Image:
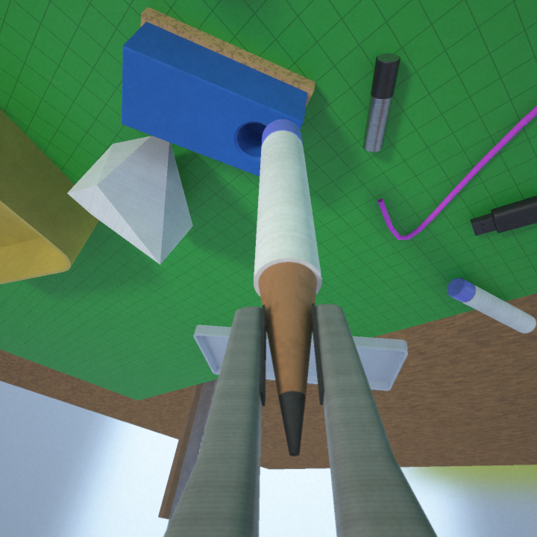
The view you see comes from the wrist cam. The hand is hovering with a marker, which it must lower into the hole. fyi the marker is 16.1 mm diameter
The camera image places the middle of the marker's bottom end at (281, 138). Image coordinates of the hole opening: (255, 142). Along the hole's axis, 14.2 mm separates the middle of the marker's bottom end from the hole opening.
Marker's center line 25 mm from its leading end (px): (282, 167)
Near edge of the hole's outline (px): (259, 124)
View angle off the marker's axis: 22.9 deg
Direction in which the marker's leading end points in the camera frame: [0.01, -0.68, 0.73]

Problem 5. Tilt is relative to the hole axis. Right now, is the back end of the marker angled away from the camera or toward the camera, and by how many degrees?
Toward the camera, 9.9 degrees

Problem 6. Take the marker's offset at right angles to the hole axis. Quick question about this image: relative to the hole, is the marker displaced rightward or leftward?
It's displaced rightward.

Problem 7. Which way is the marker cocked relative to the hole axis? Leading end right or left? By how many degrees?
4.9 deg left

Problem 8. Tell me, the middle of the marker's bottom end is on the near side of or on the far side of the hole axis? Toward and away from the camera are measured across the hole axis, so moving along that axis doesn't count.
Near side

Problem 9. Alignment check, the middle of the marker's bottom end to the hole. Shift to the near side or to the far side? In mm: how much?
14.2 mm to the far side
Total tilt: 11.0 deg
